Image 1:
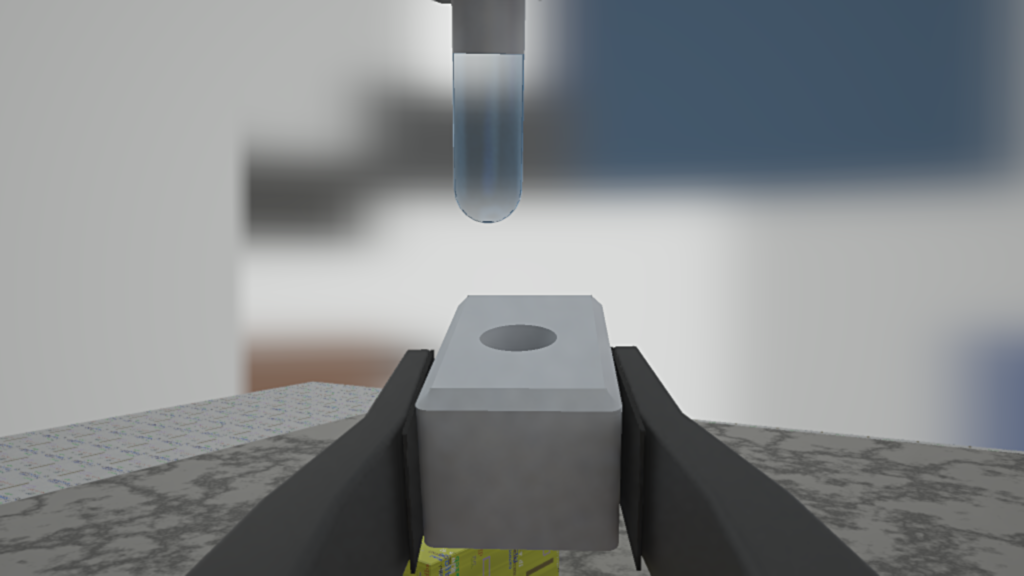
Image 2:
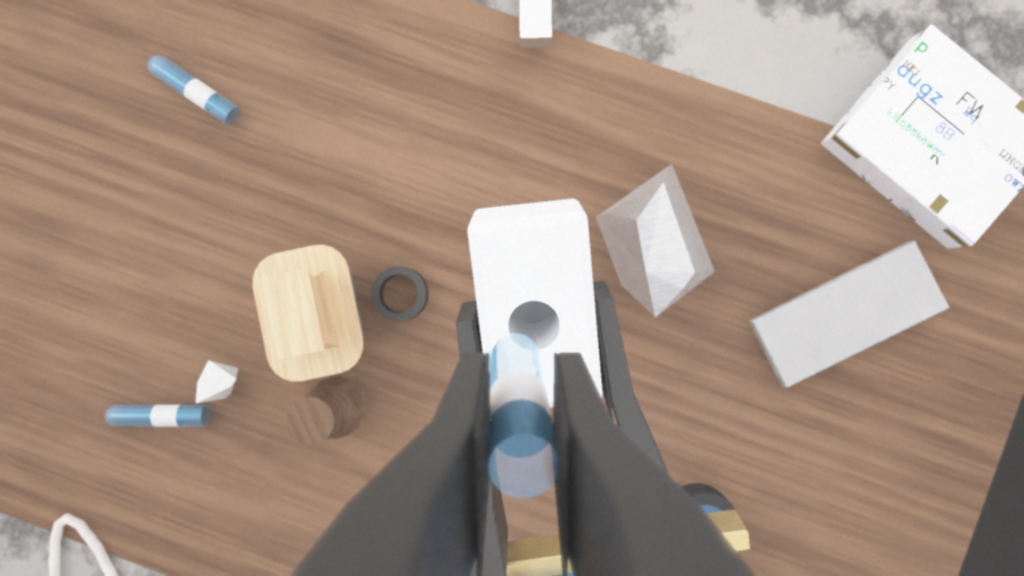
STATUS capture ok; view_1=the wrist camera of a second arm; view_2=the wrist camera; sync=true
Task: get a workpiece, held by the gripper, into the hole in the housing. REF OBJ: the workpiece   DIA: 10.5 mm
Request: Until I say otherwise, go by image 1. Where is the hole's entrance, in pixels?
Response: (518, 337)

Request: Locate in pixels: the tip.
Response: (487, 222)

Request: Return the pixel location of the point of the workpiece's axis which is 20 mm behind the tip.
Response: (488, 89)

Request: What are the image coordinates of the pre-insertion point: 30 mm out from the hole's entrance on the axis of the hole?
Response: (514, 149)

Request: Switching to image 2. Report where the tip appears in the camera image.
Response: (514, 350)

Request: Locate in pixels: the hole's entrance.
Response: (533, 325)

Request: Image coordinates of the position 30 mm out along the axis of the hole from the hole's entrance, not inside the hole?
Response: (536, 370)

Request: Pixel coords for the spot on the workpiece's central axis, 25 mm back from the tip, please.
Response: (518, 398)

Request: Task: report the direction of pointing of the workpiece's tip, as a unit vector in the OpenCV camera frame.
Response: [-0.02, -0.26, 0.96]

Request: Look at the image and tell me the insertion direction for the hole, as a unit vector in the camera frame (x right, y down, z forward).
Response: [0.01, -0.25, 0.97]

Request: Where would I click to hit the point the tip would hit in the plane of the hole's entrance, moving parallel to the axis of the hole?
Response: (515, 324)

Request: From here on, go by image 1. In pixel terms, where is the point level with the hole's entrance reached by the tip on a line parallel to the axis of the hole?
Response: (491, 335)

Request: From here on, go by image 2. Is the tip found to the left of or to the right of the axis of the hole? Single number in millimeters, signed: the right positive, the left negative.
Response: -4.5

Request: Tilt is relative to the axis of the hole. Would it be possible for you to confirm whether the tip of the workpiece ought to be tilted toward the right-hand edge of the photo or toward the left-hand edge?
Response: It ought to be tilted toward the right-hand edge.

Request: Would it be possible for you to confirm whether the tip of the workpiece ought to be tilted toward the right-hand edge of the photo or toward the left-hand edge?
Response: It ought to be tilted toward the right-hand edge.

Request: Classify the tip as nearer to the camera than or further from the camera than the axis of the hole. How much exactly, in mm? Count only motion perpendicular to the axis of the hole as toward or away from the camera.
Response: 0.4 mm nearer

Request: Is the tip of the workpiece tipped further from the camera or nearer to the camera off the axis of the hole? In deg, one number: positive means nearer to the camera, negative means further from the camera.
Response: 1
